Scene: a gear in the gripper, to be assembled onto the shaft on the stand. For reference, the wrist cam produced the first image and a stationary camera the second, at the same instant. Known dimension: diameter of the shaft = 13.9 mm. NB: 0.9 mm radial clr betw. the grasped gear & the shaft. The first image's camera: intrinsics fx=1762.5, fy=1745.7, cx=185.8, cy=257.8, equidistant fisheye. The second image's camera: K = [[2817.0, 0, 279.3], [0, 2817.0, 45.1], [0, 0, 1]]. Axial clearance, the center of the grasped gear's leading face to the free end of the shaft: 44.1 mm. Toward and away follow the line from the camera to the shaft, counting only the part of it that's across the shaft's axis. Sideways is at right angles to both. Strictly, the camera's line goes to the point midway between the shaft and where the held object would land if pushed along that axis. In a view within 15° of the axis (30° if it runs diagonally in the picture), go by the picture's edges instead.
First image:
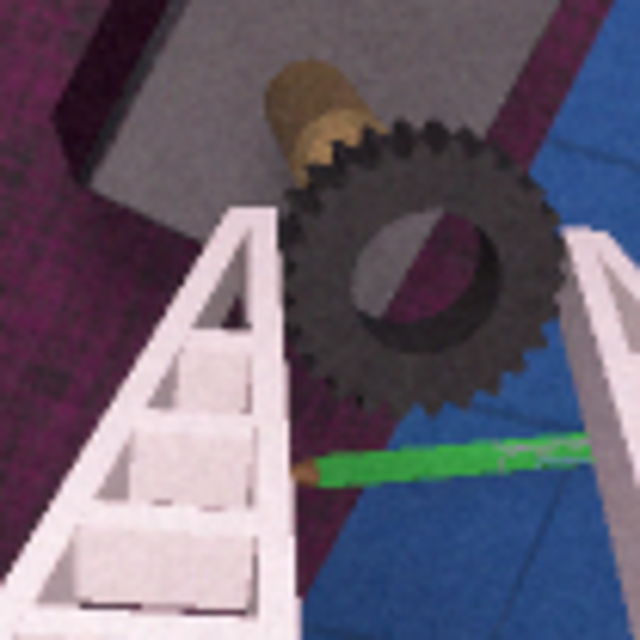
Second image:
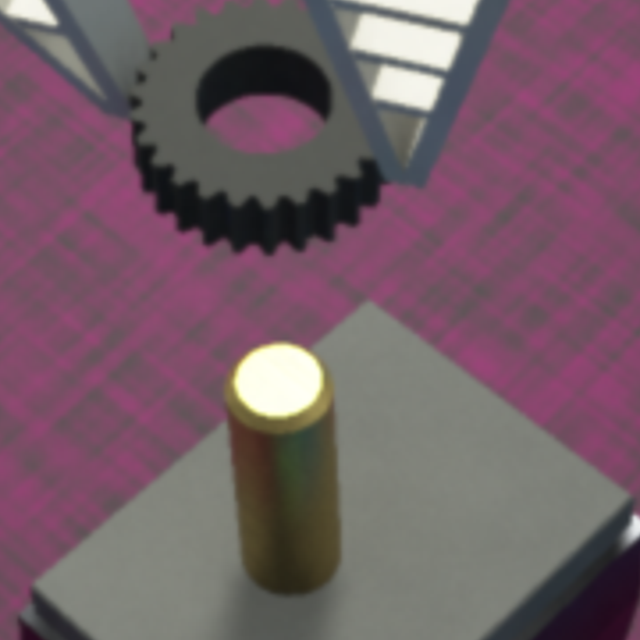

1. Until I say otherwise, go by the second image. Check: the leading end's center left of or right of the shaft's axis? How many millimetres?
right, 0.4 mm

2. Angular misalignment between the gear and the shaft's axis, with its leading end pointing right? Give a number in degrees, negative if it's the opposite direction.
-1.8

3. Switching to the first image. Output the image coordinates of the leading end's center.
(407, 254)

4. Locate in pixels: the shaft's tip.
(346, 165)

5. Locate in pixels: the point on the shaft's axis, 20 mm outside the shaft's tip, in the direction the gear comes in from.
(370, 204)

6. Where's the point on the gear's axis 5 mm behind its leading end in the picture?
(418, 269)

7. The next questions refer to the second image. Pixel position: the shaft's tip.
(278, 380)

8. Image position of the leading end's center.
(265, 148)

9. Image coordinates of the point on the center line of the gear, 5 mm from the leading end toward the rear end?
(264, 121)

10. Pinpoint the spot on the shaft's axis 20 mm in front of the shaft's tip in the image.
(271, 282)

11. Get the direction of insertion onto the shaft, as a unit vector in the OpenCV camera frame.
[0.04, 0.68, 0.73]

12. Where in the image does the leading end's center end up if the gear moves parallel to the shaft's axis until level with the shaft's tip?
(281, 374)

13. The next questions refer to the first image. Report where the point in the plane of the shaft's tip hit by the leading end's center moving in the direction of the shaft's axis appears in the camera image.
(348, 158)
